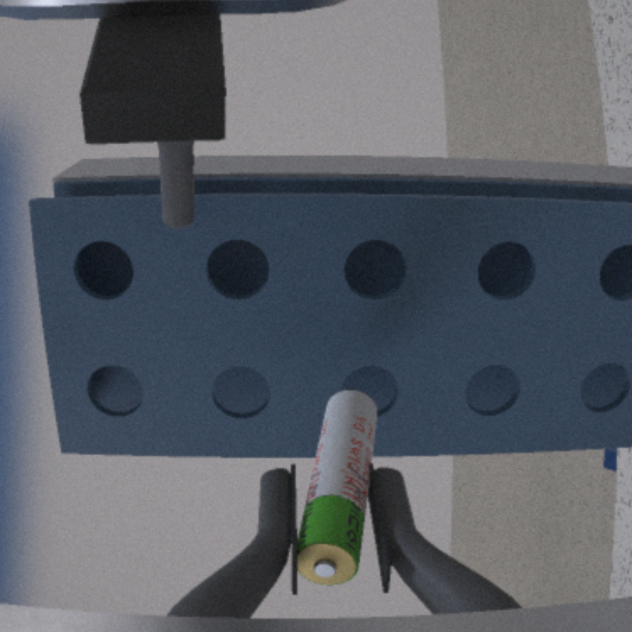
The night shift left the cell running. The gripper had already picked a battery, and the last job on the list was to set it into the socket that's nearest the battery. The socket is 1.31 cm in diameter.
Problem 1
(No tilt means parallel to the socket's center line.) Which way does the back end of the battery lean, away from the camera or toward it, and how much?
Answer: Away from the camera, 4 degrees.
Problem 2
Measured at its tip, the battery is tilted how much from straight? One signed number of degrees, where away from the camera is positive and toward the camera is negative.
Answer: -4°
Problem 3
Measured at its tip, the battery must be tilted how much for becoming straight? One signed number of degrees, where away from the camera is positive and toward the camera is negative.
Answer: +4°
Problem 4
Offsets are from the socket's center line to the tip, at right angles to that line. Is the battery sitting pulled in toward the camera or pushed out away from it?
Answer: Pulled in toward the camera, 3.5 mm.
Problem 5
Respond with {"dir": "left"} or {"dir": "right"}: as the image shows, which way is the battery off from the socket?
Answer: {"dir": "left"}
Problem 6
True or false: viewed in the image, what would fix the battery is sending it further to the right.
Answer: True
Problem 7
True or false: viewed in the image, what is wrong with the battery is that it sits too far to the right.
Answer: False
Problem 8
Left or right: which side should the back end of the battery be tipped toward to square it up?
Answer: Right
